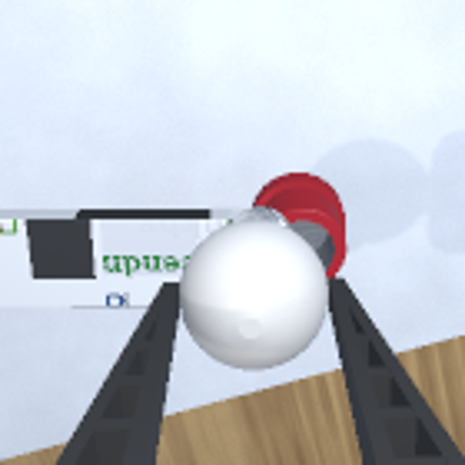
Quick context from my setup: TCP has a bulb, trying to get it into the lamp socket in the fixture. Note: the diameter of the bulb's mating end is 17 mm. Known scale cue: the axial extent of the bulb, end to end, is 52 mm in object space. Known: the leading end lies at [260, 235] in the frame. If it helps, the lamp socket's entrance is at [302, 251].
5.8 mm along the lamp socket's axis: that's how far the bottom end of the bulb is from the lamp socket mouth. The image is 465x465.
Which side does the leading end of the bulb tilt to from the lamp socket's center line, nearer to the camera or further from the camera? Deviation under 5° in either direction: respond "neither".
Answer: neither
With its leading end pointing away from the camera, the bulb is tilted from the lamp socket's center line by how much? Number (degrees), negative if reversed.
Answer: 3
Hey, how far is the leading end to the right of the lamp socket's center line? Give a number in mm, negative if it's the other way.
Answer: -10.7
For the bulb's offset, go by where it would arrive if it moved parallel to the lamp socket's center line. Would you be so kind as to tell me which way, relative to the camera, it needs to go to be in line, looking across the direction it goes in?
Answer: Away from the camera
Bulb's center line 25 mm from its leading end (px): [256, 273]
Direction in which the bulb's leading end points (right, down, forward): [0.00, -0.35, 0.94]
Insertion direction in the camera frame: [-0.05, -0.39, 0.92]
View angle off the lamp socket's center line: 24°
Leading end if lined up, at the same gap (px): [304, 260]
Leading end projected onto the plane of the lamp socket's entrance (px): [259, 227]
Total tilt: 4°
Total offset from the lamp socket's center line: 13.4 mm
